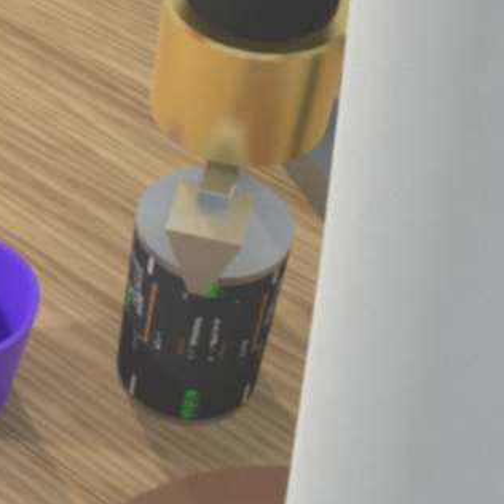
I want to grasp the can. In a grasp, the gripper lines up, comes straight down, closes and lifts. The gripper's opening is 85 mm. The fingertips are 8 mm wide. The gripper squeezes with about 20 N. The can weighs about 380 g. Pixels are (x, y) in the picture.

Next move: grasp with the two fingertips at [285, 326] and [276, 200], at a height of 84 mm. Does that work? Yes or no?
No
